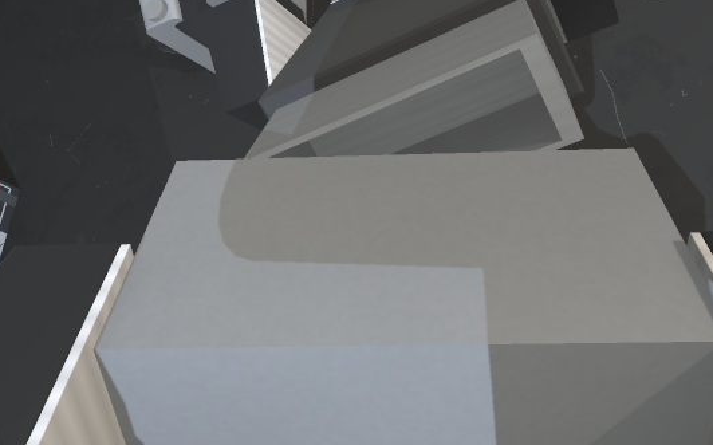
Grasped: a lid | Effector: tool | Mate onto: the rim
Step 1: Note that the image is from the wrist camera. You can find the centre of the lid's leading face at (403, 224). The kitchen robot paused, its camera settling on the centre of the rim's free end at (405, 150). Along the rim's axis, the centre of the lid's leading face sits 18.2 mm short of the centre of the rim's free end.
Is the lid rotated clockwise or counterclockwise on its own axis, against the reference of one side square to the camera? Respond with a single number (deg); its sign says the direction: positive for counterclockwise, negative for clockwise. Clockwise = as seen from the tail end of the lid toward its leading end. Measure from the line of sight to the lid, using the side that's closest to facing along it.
0

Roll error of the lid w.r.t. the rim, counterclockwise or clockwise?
Clockwise

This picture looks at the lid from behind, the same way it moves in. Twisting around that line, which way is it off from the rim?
Clockwise.

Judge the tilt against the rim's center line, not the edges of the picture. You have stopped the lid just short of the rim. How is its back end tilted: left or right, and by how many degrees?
Right, 7°

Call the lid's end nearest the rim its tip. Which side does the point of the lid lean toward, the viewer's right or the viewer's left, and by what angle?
The viewer's left, 7°

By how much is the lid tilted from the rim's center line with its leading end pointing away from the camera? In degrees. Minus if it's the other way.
-8

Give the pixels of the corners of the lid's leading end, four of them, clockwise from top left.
(177, 159), (633, 146), (611, 284), (206, 291)

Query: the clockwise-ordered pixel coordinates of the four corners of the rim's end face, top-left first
(241, 162), (536, 33), (584, 138), (294, 250)

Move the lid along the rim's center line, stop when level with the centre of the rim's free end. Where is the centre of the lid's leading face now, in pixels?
(414, 152)

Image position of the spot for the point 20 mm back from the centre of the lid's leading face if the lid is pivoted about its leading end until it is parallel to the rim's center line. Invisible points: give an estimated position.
(383, 351)

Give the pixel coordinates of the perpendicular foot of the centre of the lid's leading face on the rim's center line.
(392, 222)
